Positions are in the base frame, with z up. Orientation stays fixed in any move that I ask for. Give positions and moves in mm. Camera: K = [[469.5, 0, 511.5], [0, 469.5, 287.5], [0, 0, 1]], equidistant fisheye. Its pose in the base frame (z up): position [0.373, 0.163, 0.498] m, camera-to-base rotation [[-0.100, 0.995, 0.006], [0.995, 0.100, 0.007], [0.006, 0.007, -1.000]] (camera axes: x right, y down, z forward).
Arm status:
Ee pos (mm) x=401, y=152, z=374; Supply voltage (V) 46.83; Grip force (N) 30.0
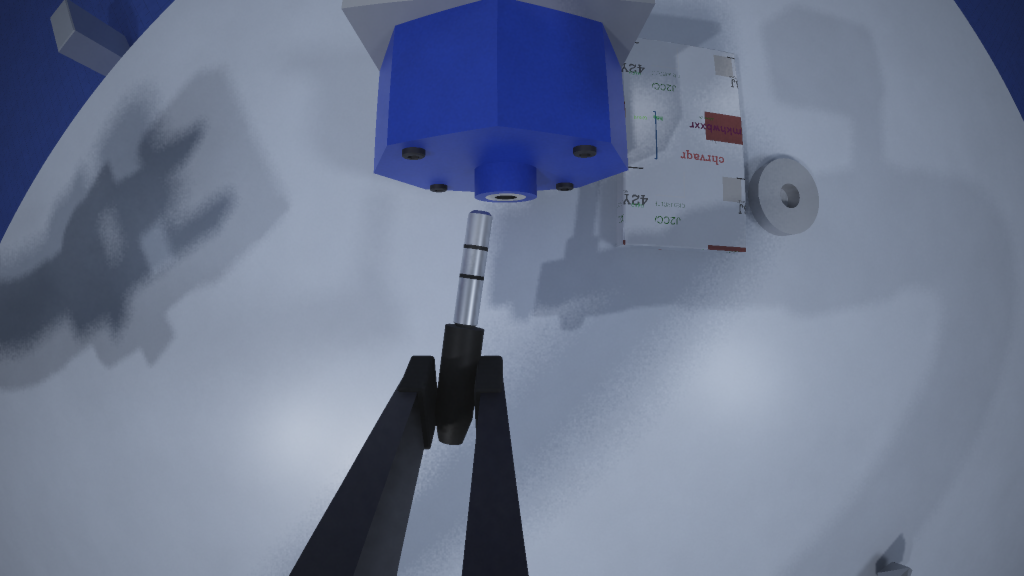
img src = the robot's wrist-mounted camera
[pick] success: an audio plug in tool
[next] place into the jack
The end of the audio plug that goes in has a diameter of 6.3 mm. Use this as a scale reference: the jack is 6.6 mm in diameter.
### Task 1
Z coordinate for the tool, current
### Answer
374 mm
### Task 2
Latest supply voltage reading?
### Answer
46.83 V
